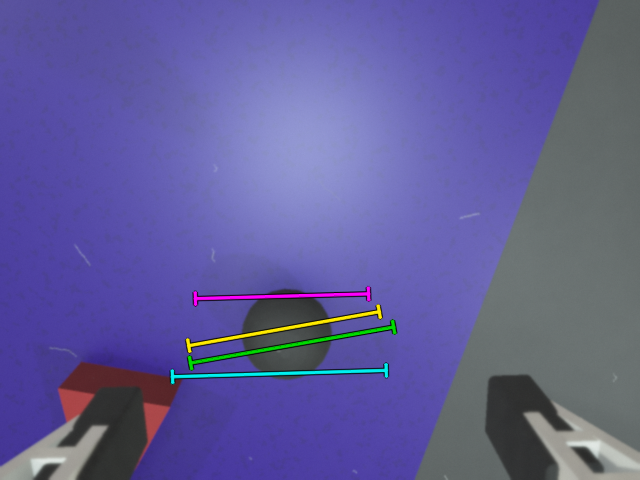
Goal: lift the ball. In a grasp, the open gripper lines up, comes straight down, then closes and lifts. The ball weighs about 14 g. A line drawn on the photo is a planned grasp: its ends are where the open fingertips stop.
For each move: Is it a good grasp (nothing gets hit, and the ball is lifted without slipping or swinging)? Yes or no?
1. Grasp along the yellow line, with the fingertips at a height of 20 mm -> Yes
